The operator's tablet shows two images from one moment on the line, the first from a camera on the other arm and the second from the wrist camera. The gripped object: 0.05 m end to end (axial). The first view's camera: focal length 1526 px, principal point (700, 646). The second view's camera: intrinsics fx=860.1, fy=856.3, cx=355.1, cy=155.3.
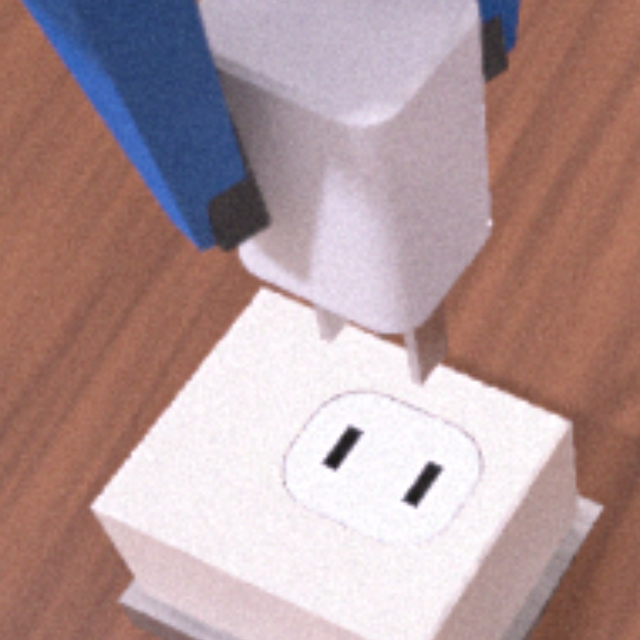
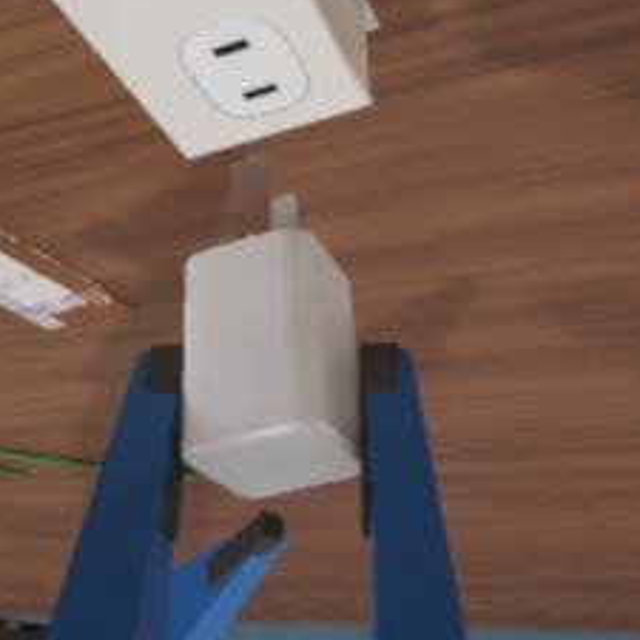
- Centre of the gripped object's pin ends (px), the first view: (385, 347)
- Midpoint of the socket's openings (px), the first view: (382, 465)
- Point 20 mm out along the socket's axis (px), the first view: (357, 379)
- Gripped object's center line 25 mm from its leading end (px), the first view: (361, 202)
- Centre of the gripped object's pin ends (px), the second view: (265, 179)
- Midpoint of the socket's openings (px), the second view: (246, 70)
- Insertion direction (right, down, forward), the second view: [-0.06, -0.77, 0.64]
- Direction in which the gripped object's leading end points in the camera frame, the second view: [-0.10, -0.78, 0.62]
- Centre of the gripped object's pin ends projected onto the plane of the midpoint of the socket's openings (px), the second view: (266, 77)
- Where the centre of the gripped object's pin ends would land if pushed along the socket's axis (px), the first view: (413, 459)

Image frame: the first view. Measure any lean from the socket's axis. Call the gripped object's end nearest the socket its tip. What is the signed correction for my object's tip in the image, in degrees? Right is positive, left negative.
3°

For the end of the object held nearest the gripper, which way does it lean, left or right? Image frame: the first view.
right

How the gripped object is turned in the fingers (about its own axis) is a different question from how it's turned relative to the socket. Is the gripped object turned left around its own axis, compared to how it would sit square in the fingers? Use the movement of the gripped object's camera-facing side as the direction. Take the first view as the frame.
No

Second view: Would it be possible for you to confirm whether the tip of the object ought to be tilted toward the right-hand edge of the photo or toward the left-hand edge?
It ought to be tilted toward the right-hand edge.

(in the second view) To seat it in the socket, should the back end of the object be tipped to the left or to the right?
left

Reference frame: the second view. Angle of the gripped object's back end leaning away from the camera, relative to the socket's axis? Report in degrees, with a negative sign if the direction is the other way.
+1

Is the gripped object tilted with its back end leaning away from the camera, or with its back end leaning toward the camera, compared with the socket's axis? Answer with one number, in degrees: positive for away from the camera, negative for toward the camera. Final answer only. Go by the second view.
+1
